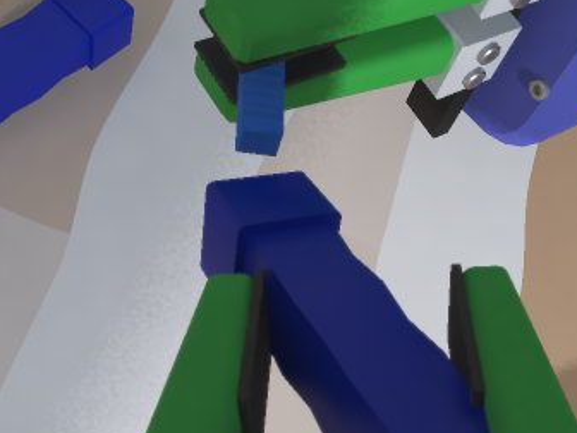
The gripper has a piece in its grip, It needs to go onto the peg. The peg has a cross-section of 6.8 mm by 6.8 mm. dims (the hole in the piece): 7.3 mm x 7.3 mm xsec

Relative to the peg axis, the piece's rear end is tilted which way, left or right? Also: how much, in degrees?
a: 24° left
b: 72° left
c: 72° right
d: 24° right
d
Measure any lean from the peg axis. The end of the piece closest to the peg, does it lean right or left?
It leans left.
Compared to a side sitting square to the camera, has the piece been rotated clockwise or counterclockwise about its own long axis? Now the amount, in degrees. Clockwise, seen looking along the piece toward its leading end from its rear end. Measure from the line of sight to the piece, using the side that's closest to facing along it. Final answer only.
clockwise, 35°
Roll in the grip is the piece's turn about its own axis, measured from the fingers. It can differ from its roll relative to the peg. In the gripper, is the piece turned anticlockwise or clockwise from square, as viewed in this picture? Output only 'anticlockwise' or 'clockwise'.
clockwise
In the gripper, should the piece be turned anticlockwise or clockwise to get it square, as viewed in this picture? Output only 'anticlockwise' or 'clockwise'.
anticlockwise
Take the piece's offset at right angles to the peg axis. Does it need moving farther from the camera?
No.
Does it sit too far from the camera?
Yes.
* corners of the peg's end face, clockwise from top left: x=243, y=130, x=280, y=135, x=273, y=156, x=237, y=151
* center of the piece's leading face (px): x=252, y=219
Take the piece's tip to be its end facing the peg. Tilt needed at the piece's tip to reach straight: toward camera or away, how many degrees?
Toward, 25°
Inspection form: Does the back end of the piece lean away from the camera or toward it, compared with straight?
The back end leans 25° toward the camera.
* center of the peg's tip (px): x=259, y=143
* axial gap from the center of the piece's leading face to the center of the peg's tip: 11.0 mm
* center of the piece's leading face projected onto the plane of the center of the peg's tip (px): x=254, y=163
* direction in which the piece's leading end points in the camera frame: [-0.51, -0.52, 0.69]
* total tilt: 34°
